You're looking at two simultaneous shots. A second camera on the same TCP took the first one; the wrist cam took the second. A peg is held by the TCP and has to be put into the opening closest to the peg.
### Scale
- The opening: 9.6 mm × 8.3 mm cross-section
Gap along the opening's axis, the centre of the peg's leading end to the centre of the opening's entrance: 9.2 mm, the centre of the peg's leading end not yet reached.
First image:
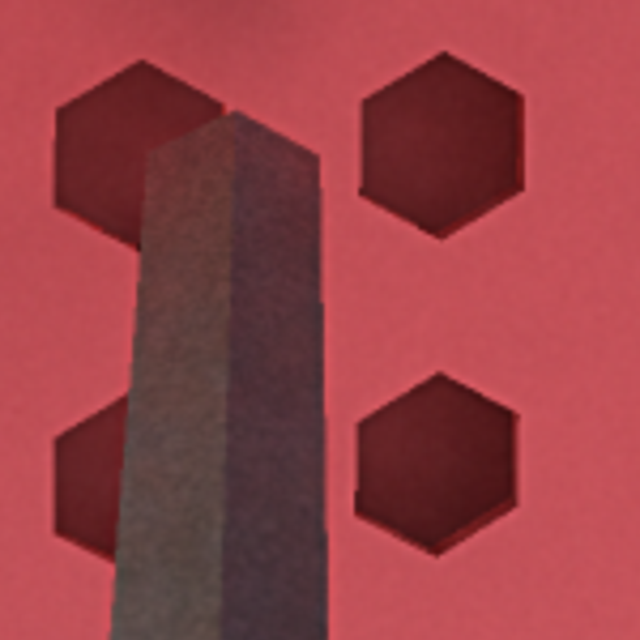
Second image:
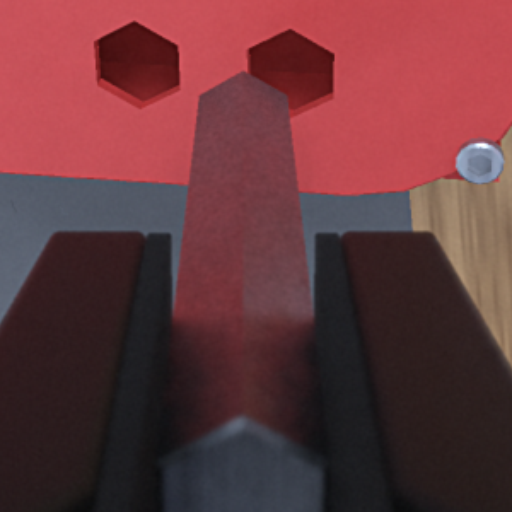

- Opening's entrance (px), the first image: (140, 156)
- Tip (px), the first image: (233, 194)
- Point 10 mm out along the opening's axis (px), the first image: (168, 201)
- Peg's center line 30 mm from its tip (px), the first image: (222, 547)
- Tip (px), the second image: (243, 118)
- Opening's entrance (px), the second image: (290, 74)
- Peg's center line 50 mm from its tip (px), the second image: (243, 337)
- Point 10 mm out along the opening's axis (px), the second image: (276, 124)
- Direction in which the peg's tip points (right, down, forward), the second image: [0.00, -0.29, 0.96]
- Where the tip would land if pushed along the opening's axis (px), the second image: (258, 72)
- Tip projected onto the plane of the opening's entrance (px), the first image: (204, 153)

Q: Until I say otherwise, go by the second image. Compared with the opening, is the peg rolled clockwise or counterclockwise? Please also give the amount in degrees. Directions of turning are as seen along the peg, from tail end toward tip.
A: 0°

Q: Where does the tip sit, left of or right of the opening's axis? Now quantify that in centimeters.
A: Left, 0.3 cm

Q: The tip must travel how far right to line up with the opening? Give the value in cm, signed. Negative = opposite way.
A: 0.3

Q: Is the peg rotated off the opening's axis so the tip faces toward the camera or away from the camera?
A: Away

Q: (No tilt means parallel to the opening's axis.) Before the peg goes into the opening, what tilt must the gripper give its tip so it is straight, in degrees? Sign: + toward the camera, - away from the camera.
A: +16°

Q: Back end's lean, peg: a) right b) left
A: a

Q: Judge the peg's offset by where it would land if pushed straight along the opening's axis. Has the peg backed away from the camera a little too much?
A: Yes

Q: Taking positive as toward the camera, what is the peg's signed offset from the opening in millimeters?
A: -1 mm

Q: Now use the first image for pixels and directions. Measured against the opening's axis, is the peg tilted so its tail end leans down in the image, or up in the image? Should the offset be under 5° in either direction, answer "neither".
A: Down
